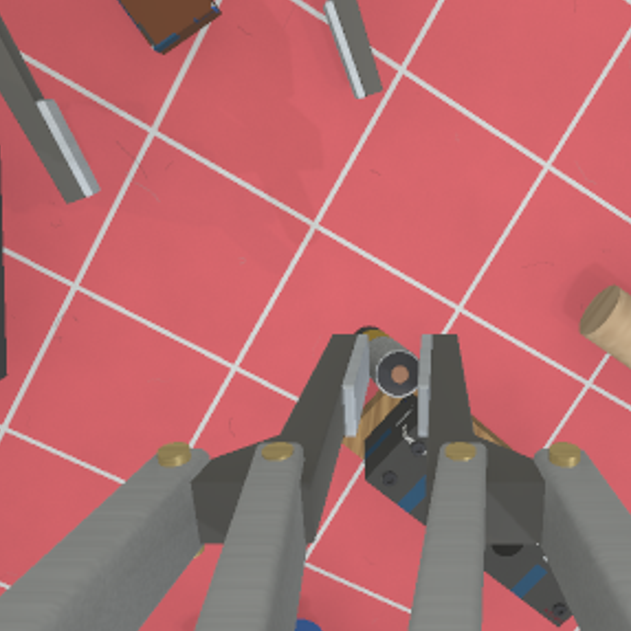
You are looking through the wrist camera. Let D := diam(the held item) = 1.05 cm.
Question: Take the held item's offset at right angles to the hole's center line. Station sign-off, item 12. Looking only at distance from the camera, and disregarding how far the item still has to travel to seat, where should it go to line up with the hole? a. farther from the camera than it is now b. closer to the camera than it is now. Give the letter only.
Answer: a
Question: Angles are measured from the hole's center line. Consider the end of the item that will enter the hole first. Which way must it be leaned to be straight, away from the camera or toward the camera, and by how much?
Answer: Toward the camera, 5°
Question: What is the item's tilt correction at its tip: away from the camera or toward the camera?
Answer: The tip needs 5° toward the camera.
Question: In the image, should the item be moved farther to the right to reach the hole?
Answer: Yes
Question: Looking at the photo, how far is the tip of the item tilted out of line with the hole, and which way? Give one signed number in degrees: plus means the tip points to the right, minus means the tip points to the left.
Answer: -9°
